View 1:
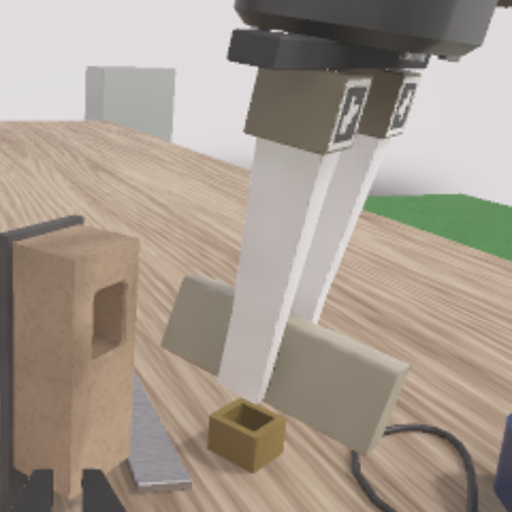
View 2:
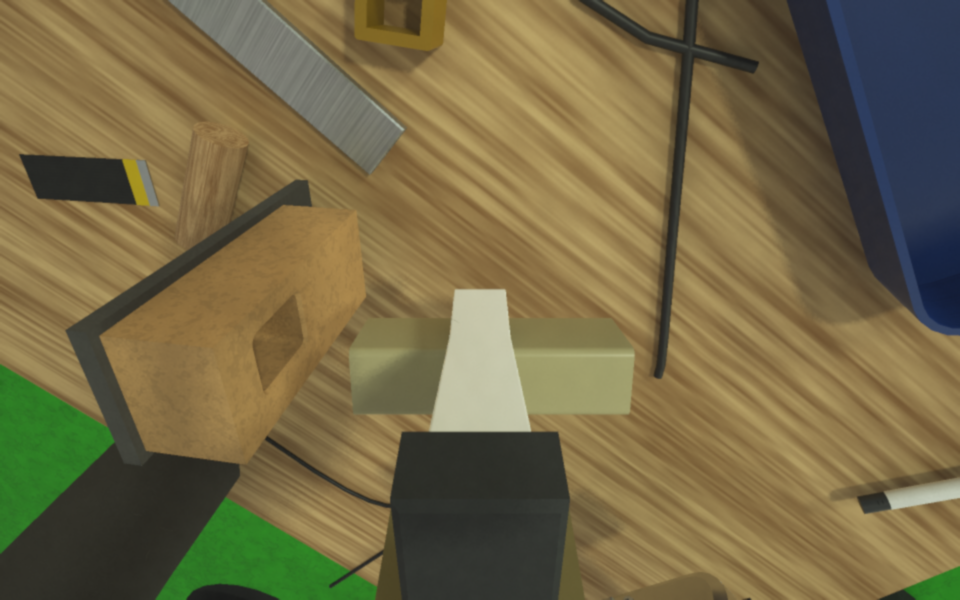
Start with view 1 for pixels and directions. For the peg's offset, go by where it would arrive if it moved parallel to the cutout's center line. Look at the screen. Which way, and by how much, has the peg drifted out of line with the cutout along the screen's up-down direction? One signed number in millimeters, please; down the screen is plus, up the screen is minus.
-10.4 mm
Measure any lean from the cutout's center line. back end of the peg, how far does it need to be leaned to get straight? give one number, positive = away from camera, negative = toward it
-4°
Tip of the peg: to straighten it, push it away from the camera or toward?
Away
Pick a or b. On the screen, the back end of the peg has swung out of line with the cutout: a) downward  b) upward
a
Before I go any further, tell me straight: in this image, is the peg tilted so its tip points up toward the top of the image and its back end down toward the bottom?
Yes
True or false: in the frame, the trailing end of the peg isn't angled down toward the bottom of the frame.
False
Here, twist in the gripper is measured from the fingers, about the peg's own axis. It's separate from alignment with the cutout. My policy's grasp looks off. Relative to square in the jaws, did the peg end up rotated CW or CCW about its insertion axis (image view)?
CW
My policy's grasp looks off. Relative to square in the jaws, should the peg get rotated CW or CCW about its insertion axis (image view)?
CCW
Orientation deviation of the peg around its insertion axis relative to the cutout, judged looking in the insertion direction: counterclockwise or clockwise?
clockwise
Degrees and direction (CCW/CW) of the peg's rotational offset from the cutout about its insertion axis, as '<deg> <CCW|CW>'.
13 CW
